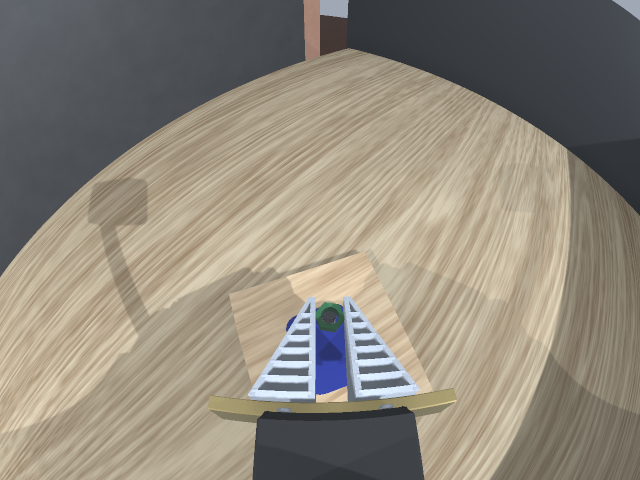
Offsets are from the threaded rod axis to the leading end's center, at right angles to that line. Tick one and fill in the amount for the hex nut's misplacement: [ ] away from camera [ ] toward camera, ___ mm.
Toward camera, 4.9 mm
